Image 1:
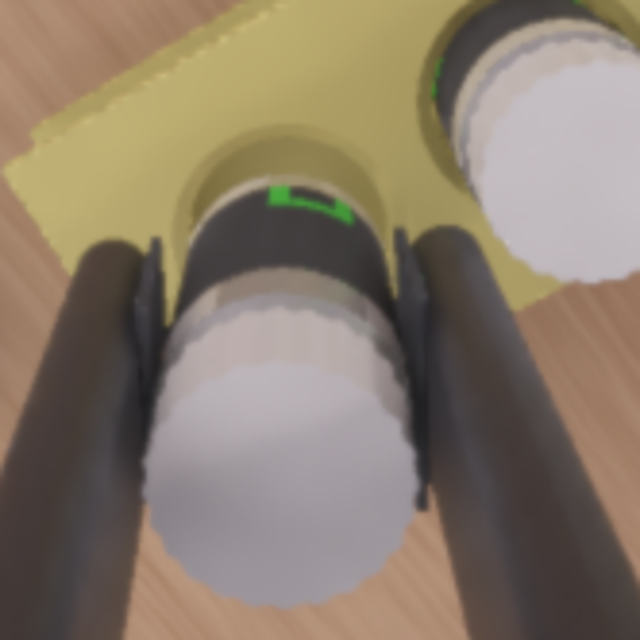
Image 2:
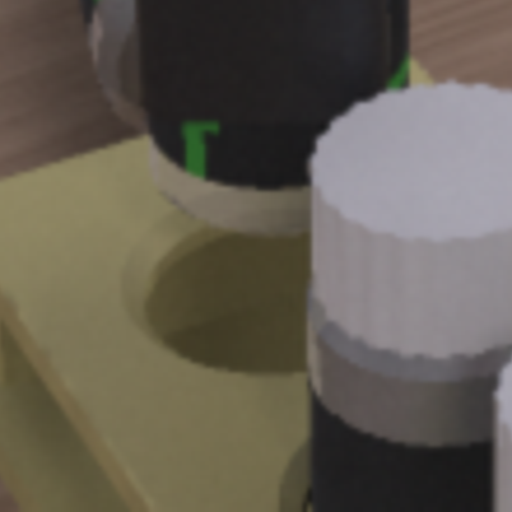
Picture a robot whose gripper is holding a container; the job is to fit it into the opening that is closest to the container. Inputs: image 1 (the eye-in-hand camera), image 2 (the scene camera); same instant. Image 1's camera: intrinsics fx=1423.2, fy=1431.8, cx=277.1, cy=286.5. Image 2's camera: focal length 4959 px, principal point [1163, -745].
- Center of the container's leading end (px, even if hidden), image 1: [286, 267]
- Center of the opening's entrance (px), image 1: [288, 239]
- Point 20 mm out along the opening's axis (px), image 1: [287, 293]
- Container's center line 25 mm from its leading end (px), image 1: [284, 346]
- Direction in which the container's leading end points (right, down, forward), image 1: [0.02, -0.33, 0.94]
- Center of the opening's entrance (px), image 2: [282, 273]
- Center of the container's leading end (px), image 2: [281, 171]
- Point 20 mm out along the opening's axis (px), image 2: [277, 96]
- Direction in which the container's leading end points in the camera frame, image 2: [-0.05, 0.90, 0.43]
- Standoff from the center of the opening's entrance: 11.6 mm
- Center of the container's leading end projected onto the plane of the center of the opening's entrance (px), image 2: [284, 273]
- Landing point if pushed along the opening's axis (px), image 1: [287, 238]

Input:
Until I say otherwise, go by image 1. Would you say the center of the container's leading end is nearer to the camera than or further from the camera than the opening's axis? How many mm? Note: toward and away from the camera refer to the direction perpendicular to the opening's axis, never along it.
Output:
0.1 mm nearer
